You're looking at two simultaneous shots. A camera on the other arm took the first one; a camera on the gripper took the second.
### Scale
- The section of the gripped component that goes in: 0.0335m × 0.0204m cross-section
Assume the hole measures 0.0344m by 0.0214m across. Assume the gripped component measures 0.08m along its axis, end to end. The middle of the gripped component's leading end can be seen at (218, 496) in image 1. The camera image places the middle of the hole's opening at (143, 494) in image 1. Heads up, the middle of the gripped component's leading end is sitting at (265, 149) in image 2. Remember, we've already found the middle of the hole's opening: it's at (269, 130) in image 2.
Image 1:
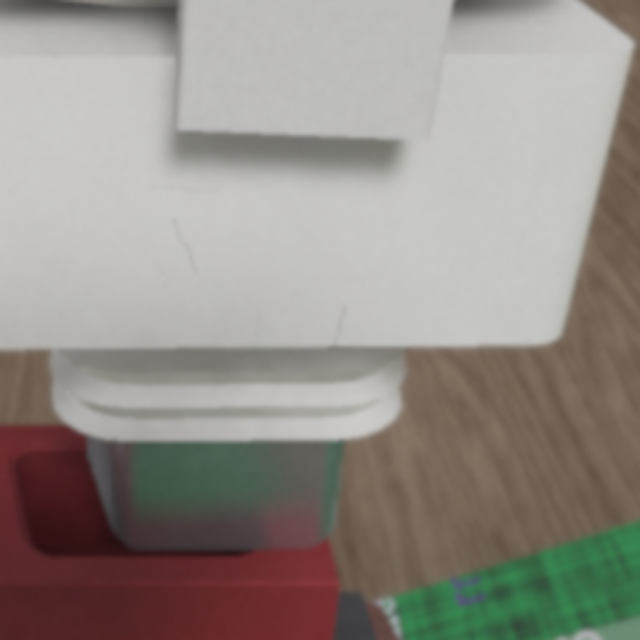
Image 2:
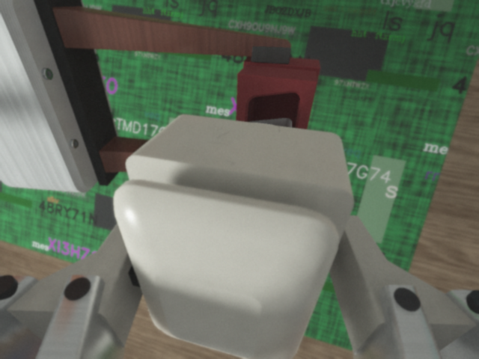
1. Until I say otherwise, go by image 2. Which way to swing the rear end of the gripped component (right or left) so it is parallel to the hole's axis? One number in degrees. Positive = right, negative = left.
1

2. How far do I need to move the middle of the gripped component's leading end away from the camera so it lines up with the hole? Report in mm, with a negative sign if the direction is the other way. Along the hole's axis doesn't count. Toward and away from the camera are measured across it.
-9

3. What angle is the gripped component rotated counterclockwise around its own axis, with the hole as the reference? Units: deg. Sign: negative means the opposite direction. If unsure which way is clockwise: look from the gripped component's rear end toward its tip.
1

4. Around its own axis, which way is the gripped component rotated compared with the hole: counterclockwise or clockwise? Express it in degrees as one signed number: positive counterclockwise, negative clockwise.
1
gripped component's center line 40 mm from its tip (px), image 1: (232, 204)
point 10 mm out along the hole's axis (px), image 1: (143, 430)
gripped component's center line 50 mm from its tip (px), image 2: (241, 223)
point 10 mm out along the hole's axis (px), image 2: (267, 140)
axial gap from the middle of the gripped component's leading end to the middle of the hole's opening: 0 mm
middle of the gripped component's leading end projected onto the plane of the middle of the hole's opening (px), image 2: (265, 148)
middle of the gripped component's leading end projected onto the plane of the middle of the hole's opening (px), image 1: (218, 498)
